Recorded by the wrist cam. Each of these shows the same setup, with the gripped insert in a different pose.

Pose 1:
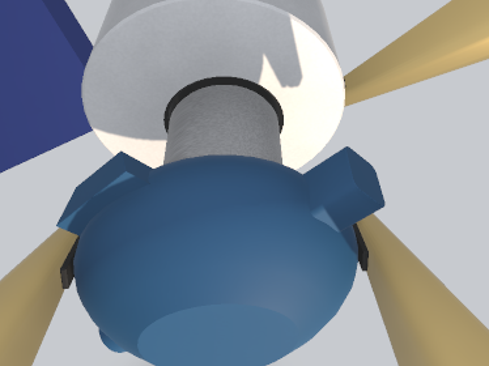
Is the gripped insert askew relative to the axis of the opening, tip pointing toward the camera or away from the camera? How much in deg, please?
0.0°

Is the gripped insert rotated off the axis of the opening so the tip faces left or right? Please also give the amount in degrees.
0.0°

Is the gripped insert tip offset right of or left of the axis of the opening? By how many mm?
0.0 mm

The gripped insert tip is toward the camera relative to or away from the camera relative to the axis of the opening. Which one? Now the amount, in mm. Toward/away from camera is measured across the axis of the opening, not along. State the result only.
0.0 mm
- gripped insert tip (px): (224, 124)
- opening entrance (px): (224, 122)
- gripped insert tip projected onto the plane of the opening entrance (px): (224, 122)

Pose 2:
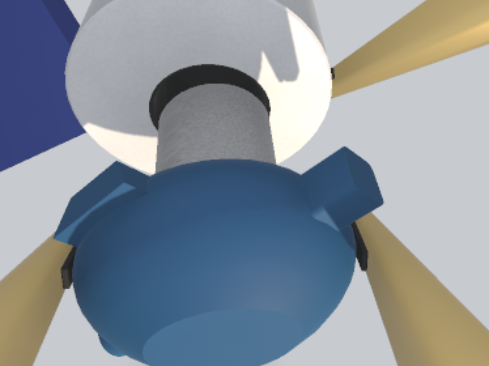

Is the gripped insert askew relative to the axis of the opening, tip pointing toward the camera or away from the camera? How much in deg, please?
toward, 1.7°

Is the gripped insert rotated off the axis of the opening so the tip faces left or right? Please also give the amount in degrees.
left, 3.6°

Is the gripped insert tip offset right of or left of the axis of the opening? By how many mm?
right, 1.2 mm

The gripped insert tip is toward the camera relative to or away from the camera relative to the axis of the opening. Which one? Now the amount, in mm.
away, 1.7 mm
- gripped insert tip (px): (214, 122)
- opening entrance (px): (210, 112)
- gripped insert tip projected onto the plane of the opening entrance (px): (215, 117)

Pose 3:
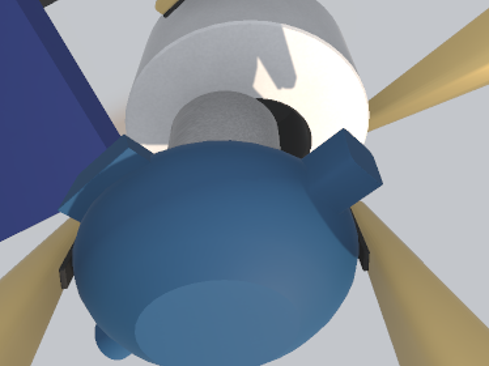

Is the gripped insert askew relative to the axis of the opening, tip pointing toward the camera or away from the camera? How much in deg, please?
0.0°

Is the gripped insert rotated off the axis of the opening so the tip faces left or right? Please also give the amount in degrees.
0.0°

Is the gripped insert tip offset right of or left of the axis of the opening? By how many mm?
left, 8.2 mm

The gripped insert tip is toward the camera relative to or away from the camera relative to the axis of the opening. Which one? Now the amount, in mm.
toward, 5.9 mm
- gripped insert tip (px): (225, 132)
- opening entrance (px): (256, 144)
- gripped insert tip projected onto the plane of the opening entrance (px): (225, 128)

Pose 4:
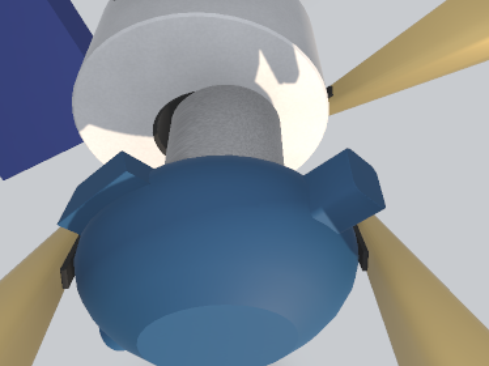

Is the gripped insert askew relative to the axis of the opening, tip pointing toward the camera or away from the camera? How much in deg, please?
toward, 0.2°

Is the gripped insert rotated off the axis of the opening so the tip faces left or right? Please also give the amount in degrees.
right, 0.5°

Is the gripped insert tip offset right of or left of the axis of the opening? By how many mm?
right, 3.6 mm

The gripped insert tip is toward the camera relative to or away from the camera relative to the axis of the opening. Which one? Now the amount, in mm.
toward, 5.3 mm
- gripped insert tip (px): (226, 123)
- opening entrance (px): (212, 134)
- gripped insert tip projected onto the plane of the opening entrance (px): (226, 119)

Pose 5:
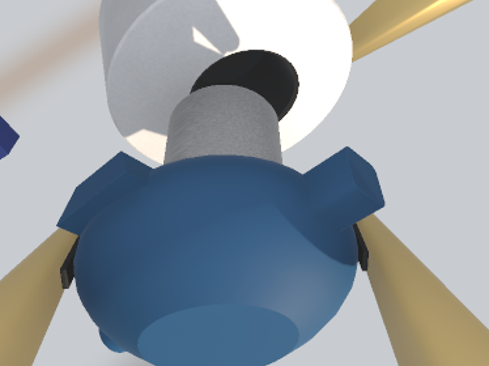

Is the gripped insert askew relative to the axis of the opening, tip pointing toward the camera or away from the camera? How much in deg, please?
away, 3.7°

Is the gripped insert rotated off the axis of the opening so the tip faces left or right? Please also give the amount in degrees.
right, 14.5°

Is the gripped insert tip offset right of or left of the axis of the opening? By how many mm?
left, 7.6 mm

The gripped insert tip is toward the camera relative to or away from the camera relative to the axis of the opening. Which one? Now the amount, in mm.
away, 0.8 mm
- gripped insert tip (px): (224, 124)
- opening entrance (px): (245, 97)
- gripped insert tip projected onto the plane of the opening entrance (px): (219, 110)

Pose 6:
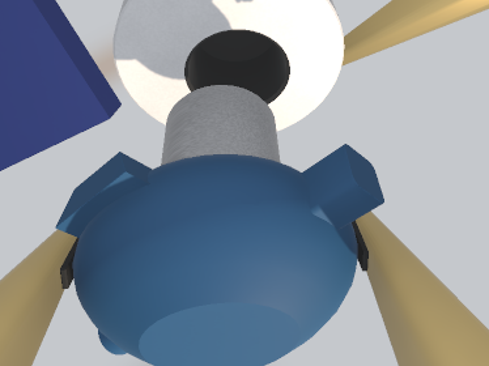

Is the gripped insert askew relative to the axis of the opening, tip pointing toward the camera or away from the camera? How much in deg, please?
away, 0.2°

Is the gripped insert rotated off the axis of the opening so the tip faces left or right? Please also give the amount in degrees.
right, 0.2°

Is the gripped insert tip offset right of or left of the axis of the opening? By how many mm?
left, 4.8 mm
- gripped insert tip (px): (221, 124)
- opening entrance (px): (238, 73)
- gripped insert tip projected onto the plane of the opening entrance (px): (221, 74)

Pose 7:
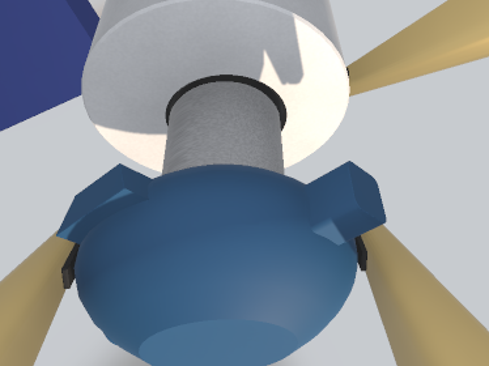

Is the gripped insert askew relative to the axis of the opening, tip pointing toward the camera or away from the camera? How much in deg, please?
0.0°

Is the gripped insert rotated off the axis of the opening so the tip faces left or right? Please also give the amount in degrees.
right, 0.4°

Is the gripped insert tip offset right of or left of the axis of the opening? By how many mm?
left, 0.4 mm

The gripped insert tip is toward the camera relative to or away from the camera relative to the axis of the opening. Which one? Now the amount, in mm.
toward, 0.2 mm
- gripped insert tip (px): (225, 118)
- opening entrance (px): (227, 118)
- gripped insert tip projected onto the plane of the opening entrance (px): (225, 117)

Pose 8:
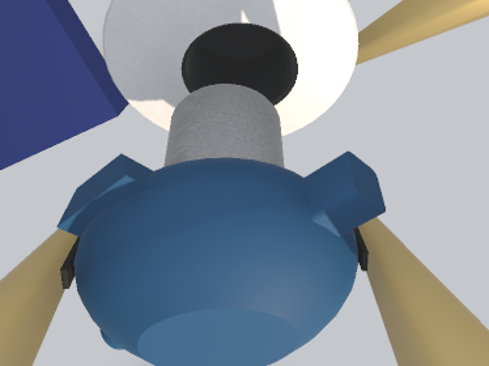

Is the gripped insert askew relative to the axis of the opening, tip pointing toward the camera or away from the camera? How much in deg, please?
toward, 1.3°

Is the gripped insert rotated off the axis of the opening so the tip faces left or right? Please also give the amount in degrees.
right, 0.6°

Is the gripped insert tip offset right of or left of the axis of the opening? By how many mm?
left, 3.7 mm

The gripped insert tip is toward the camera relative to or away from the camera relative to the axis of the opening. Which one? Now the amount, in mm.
away, 8.1 mm
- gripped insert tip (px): (226, 122)
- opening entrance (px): (240, 72)
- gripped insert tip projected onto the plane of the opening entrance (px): (226, 95)
